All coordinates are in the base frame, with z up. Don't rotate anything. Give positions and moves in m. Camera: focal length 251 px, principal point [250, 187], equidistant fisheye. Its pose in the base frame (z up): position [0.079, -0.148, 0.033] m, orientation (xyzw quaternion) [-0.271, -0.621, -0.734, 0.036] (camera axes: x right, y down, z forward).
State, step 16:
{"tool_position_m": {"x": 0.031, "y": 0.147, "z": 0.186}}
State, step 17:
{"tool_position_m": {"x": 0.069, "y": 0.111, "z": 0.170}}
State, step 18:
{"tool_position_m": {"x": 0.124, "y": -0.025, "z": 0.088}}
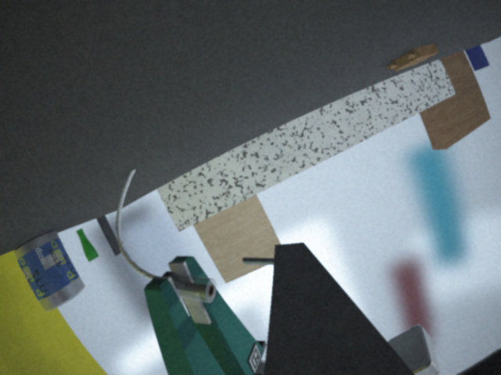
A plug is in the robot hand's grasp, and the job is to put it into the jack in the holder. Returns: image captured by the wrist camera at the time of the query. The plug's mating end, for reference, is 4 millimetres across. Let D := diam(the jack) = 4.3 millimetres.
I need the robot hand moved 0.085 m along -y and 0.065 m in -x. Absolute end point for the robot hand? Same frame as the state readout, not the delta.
{"x": 0.059, "y": -0.110, "z": 0.088}

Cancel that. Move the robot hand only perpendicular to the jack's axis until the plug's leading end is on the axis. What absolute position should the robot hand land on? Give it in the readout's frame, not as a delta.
{"x": 0.122, "y": -0.060, "z": 0.085}
